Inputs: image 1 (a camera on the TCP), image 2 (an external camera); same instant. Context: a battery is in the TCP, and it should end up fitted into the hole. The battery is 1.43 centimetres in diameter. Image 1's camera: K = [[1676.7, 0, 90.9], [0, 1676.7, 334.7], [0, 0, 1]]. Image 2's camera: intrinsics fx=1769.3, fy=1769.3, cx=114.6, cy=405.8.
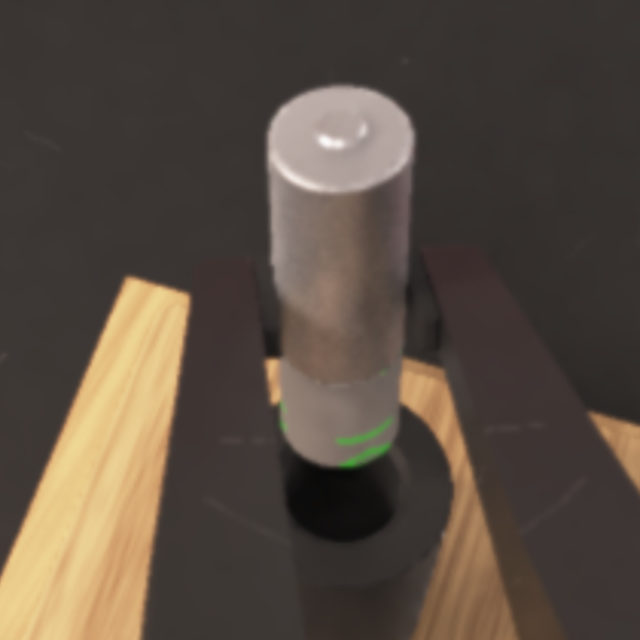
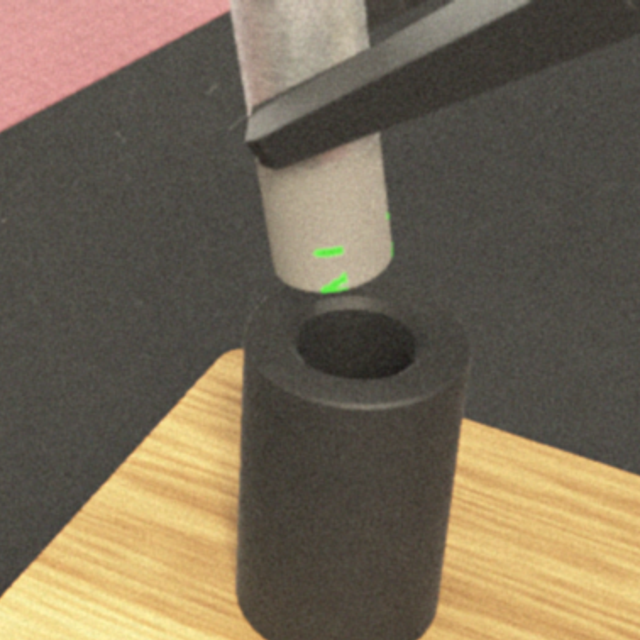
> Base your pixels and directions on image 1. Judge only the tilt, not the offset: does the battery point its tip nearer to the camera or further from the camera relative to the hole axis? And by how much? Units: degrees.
9° nearer
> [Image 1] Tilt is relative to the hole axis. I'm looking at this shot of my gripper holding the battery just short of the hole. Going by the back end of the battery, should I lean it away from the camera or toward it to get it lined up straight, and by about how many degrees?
Toward the camera, 9°
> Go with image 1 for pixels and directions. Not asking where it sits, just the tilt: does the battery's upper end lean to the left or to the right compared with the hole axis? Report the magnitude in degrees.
4° left
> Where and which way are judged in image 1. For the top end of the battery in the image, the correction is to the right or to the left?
right
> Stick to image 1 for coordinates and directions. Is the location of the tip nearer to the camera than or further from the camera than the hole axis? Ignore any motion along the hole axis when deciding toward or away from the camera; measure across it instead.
further
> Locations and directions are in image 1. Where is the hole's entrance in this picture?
(341, 482)
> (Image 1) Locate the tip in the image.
(339, 419)
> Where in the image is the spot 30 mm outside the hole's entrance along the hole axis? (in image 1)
(355, 379)
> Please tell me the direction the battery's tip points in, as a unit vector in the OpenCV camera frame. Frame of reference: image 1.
[0.12, 0.60, 0.79]
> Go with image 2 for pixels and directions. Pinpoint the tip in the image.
(332, 259)
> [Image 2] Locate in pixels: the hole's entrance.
(357, 336)
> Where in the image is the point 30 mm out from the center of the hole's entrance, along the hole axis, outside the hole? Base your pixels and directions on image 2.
(374, 123)
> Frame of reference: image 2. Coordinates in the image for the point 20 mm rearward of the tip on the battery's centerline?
(312, 114)
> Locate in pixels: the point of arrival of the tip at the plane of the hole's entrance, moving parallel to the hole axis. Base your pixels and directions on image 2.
(327, 336)
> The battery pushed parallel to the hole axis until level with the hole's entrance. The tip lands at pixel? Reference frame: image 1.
(335, 456)
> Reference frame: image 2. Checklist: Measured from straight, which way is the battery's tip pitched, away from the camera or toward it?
The tip is pitched 2° away from the camera.
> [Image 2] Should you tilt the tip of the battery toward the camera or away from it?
toward
